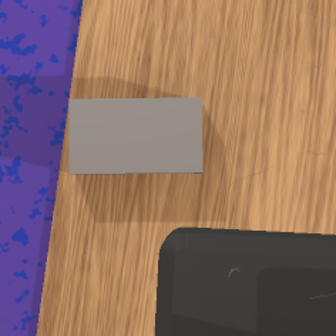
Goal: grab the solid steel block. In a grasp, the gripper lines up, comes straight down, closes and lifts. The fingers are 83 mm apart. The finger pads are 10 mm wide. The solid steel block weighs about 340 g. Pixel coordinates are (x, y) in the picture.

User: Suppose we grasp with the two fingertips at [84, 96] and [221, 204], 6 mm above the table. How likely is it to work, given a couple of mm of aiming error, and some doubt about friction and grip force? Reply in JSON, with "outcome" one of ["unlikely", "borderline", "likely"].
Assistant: {"outcome": "borderline"}
